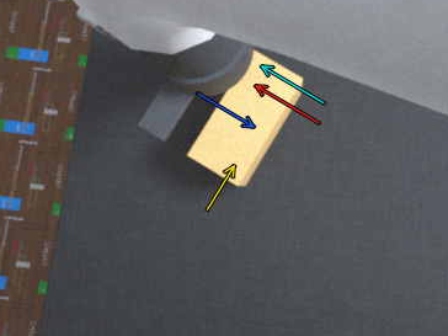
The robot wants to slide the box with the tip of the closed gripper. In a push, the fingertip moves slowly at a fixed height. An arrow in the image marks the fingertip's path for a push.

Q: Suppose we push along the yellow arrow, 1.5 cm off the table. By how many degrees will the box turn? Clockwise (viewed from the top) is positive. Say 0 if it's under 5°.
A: 0
